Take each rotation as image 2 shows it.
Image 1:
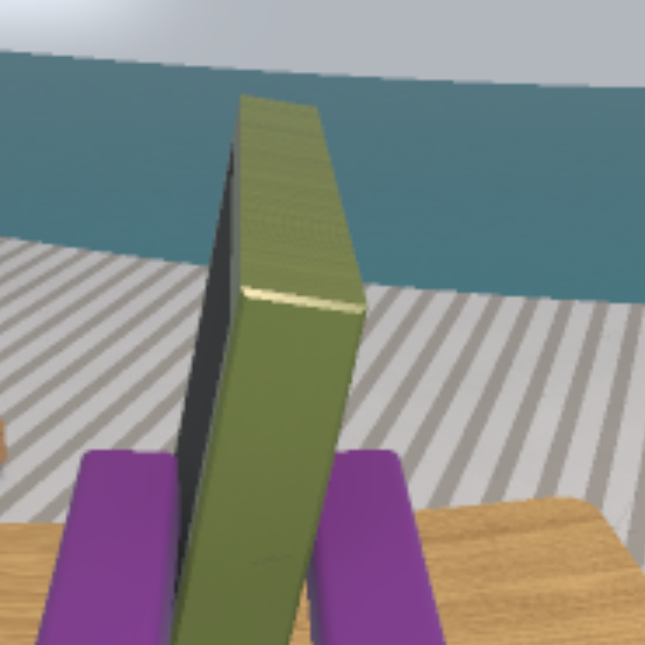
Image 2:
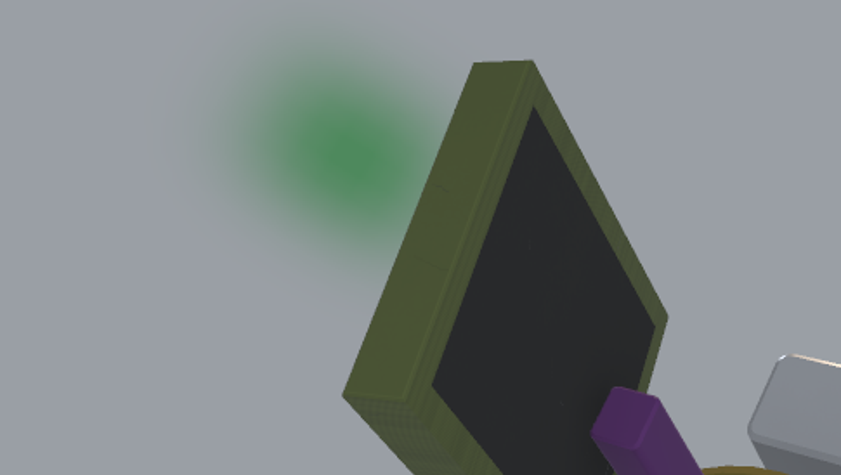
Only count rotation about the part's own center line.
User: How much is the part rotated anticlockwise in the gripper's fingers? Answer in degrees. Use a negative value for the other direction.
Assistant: 10
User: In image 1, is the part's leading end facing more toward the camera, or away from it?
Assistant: away
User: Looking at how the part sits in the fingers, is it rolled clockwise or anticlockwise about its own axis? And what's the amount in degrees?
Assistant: anticlockwise, 10°
